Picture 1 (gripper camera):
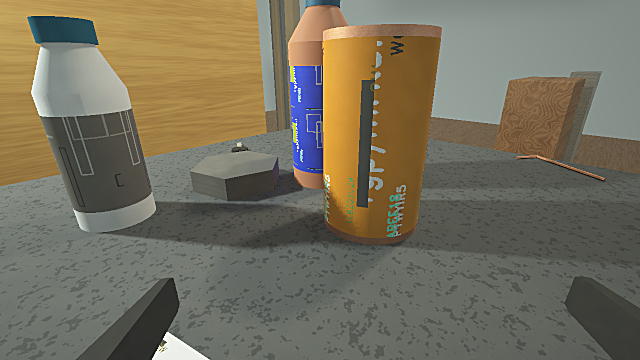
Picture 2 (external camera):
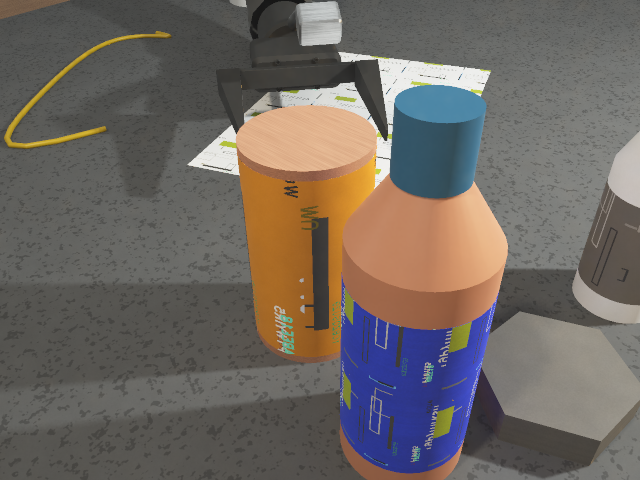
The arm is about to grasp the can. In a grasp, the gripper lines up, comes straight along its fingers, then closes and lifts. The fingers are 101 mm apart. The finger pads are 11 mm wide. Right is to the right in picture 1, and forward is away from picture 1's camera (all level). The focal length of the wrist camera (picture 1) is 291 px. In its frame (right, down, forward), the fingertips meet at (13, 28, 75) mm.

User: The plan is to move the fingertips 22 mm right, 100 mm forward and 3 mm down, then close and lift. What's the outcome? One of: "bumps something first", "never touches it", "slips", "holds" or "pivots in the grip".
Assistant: slips

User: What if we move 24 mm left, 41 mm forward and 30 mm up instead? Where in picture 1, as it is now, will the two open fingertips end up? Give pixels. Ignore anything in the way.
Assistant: (146, 139) and (434, 137)

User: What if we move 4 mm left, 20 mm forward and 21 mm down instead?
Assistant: (201, 295) and (491, 294)
